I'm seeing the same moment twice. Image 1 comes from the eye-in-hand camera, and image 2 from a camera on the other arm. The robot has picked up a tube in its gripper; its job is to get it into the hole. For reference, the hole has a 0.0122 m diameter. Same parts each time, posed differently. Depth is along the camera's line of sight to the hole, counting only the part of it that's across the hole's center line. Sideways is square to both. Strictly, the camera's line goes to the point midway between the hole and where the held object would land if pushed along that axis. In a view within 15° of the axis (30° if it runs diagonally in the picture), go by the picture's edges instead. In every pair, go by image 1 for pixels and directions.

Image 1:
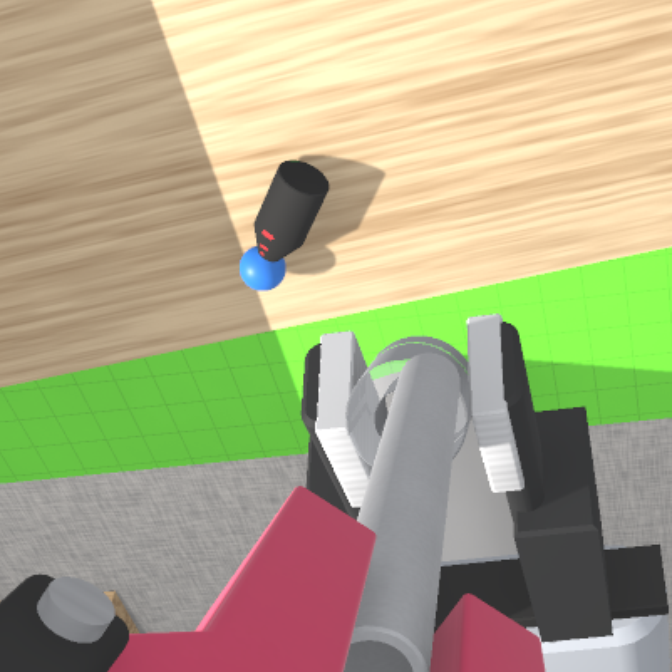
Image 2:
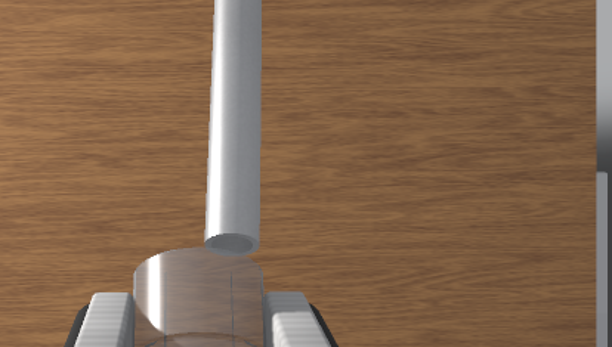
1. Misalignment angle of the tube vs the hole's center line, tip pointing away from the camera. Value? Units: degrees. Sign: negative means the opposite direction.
0

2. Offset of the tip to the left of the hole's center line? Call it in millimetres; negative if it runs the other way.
-0.8

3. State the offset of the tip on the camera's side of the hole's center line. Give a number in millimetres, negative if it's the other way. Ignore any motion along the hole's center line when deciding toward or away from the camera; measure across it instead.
11.6

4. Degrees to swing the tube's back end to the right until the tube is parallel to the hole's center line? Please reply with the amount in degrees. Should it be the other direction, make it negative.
-4
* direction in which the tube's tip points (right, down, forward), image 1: [-0.01, -0.27, 0.96]
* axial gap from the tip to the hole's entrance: 11.1 mm

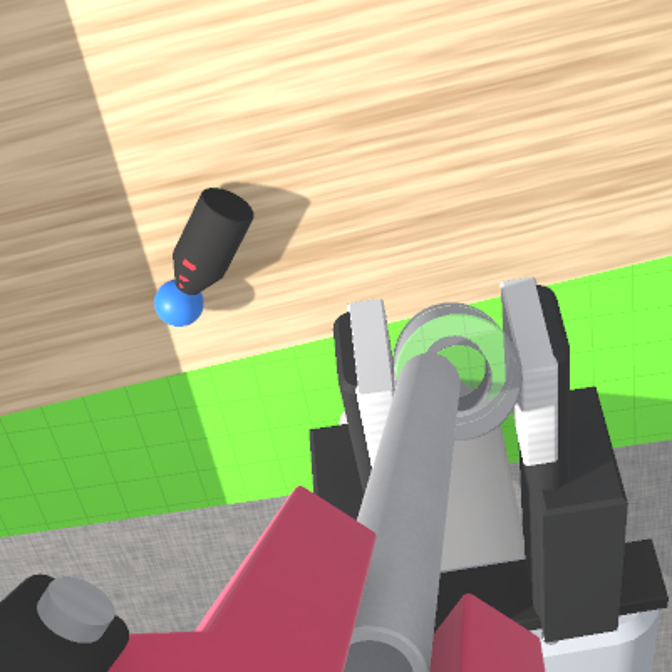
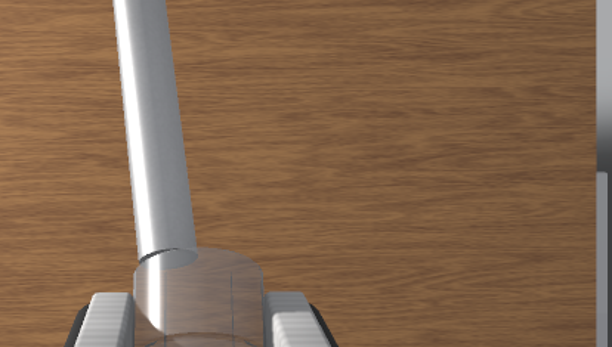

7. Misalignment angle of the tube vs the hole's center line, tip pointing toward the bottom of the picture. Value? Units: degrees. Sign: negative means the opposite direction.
-7

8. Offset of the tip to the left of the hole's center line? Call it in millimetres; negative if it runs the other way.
5.4

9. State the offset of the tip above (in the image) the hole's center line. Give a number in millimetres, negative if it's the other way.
-0.1

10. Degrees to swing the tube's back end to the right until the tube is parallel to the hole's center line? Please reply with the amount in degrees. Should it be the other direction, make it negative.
5
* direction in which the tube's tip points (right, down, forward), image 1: [-0.01, -0.27, 0.96]
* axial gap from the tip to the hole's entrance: 3.6 mm

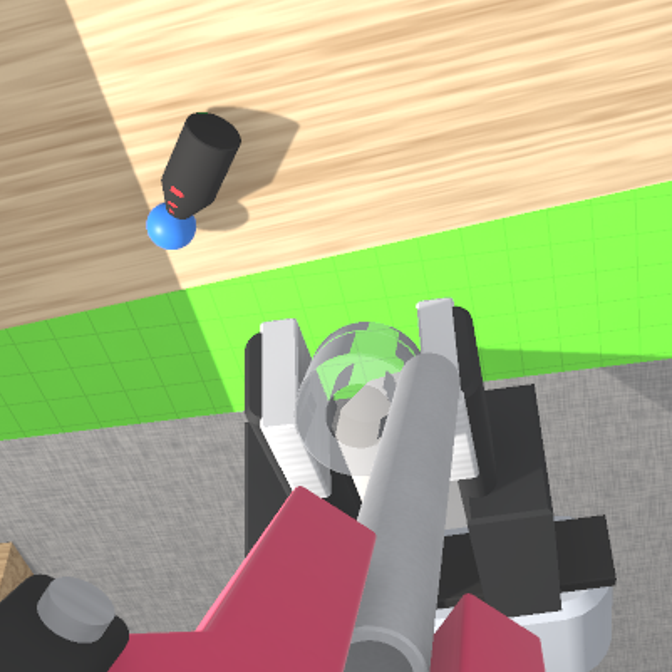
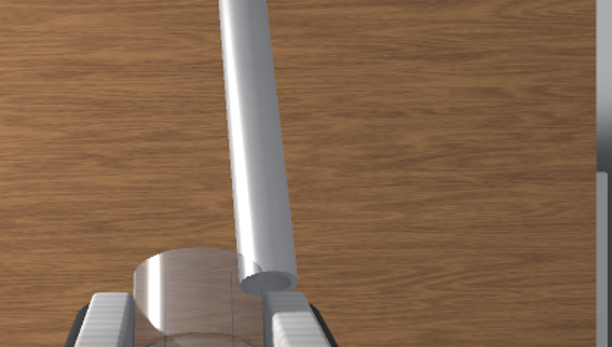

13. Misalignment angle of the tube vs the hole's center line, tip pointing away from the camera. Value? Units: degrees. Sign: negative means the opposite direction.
1

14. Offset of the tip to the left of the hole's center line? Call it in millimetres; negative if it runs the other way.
-11.3

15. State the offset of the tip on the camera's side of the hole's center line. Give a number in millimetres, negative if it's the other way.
8.4

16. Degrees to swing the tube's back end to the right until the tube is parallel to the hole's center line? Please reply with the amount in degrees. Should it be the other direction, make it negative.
2
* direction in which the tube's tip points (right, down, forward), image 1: [-0.01, -0.27, 0.96]
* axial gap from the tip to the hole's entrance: 0.4 mm

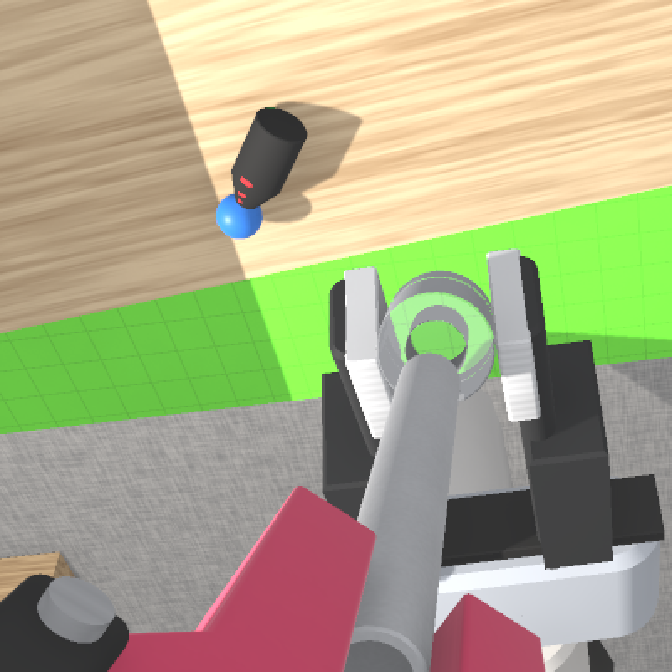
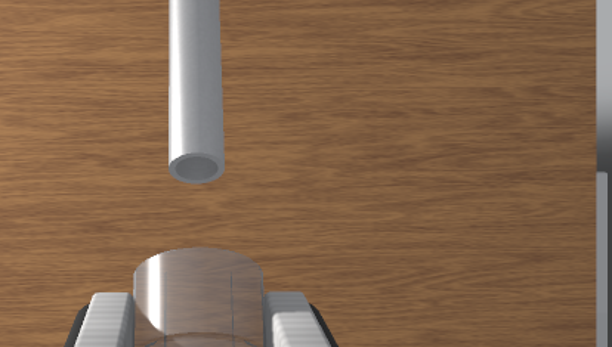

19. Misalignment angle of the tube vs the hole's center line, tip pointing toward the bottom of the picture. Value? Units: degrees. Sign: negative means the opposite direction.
0

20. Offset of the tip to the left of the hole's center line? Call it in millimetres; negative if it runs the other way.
0.0

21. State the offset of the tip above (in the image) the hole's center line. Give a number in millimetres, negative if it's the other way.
0.0

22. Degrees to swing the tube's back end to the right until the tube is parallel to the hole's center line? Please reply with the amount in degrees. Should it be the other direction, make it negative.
0
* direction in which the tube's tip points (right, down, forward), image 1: [-0.01, -0.27, 0.96]
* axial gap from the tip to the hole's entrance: 23.0 mm
